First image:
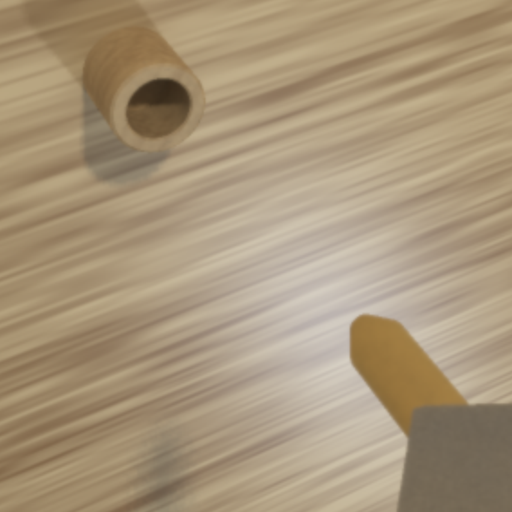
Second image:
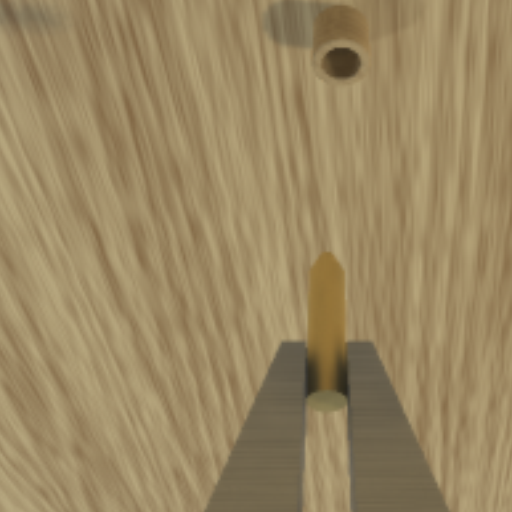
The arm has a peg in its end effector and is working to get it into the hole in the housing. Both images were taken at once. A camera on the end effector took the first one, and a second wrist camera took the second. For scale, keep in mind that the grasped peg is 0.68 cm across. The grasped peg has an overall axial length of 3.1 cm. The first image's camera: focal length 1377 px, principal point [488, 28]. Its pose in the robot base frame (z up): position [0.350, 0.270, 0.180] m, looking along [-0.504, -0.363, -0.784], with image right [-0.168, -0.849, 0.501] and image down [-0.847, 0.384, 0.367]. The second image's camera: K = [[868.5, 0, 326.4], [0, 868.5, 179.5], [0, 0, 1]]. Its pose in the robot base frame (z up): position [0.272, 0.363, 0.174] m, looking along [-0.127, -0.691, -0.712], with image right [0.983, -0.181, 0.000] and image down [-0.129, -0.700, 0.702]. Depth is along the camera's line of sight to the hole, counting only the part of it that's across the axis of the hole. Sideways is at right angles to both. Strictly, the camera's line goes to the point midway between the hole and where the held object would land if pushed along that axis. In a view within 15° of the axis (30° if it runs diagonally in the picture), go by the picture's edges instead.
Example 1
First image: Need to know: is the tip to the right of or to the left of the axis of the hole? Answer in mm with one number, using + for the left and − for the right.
-3
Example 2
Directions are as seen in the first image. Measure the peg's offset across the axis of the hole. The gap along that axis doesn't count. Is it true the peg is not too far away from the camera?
No
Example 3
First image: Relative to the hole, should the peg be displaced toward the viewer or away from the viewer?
Toward the viewer
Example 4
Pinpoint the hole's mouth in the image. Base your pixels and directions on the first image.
[159, 109]
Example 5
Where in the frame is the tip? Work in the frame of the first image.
[362, 325]
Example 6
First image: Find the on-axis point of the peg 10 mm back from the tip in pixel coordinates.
[403, 377]
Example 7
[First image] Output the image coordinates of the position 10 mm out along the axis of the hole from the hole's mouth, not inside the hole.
[183, 141]
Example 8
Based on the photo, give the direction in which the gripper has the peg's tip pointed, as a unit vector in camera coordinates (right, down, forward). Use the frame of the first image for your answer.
[-0.50, -0.37, 0.78]
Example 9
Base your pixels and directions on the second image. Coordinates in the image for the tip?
[326, 257]
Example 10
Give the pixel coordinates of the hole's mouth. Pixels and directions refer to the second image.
[341, 64]
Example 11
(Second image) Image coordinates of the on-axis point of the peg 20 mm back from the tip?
[326, 345]
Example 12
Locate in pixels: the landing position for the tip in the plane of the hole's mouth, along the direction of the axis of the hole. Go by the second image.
[326, 82]
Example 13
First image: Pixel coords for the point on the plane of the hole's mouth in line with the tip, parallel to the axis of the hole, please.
[198, 120]
